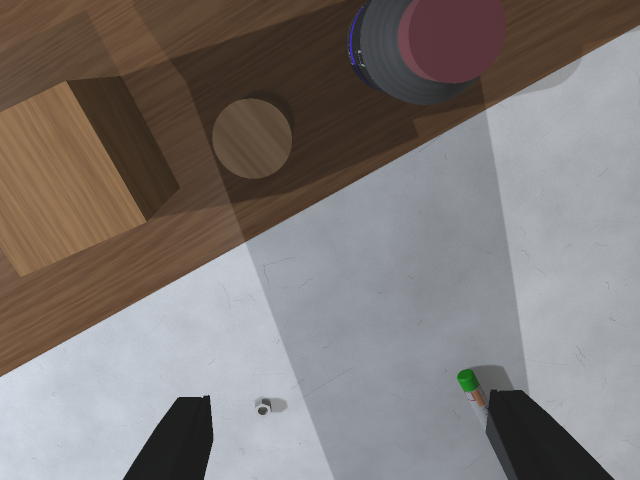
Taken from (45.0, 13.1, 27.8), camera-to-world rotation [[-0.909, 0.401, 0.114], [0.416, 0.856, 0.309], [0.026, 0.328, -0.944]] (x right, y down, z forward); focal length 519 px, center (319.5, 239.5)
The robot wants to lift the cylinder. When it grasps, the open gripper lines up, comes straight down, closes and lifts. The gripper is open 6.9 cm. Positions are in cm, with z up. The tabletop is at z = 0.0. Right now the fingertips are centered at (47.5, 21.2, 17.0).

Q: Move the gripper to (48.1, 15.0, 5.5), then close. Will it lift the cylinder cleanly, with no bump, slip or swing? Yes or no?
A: Yes

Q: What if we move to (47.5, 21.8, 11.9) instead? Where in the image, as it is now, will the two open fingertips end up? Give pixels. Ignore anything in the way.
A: (245, 332) and (443, 329)

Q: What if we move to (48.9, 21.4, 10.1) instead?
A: (212, 315) and (394, 312)

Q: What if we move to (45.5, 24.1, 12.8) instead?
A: (326, 379) and (528, 375)

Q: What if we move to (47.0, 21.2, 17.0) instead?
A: (229, 409) and (506, 403)

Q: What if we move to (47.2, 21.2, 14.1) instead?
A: (237, 351) and (465, 347)
